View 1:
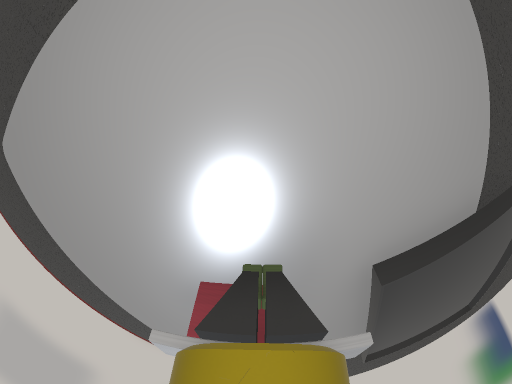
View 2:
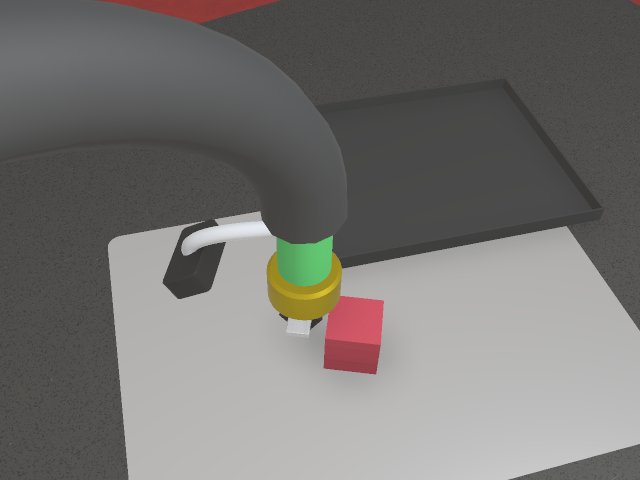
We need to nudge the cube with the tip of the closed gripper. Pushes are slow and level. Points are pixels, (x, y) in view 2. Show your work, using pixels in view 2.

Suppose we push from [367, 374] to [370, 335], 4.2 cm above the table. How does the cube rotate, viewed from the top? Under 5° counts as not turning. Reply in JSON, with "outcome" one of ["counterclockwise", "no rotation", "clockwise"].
Center of mass: [353, 334]
Looking along the push, its line passes 1.5 cm right of the center of mass.
Pushing on the right turns it counterclockwise.
Answer: {"outcome": "counterclockwise"}
